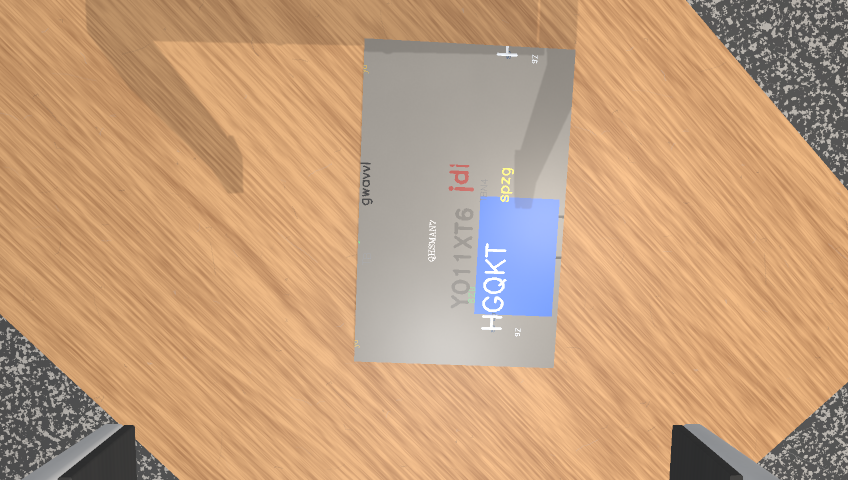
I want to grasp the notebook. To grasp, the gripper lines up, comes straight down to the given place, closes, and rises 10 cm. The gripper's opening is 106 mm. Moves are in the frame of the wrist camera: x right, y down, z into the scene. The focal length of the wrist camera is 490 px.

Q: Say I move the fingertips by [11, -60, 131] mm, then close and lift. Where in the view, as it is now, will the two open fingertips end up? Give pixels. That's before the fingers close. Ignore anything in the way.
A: [327, 204] and [553, 207]

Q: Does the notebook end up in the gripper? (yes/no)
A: no
